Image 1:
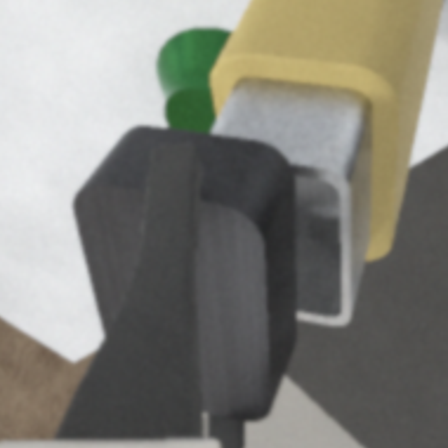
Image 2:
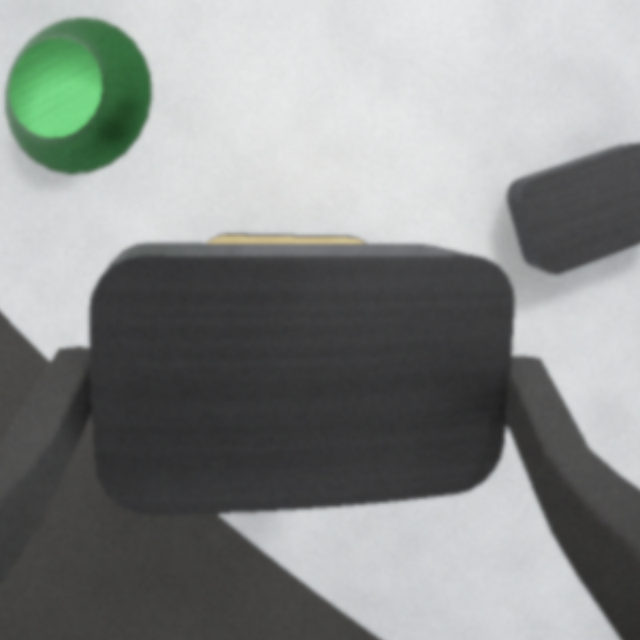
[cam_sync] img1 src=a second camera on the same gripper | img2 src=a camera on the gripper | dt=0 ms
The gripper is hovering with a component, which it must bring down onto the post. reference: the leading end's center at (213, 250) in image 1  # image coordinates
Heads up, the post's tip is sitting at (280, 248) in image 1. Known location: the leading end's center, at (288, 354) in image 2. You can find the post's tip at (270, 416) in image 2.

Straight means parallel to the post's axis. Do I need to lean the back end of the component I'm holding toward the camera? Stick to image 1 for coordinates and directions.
No.
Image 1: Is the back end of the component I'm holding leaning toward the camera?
Yes.
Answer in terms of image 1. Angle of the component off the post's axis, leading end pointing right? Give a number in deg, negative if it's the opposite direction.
4
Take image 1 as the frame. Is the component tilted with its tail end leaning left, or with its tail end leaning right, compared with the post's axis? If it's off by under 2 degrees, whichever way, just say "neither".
left
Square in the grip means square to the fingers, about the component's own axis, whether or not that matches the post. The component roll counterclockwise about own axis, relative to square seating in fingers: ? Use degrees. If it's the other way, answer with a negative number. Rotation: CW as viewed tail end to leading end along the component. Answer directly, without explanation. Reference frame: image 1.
0
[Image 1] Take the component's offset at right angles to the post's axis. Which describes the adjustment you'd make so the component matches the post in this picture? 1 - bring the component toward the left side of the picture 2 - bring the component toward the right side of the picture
2
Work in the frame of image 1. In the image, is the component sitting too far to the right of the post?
No
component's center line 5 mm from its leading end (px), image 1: (201, 272)
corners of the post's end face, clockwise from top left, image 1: (193, 149), (349, 172), (349, 328), (228, 305)
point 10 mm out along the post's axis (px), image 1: (261, 302)
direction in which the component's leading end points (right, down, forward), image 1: [0.31, -0.62, 0.72]
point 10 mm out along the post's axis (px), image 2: (266, 445)
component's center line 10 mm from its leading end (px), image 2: (304, 378)
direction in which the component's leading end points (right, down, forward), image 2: [-0.19, -0.02, 0.98]
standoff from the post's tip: 4.0 mm
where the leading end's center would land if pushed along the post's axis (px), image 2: (288, 346)
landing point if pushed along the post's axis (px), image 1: (221, 229)
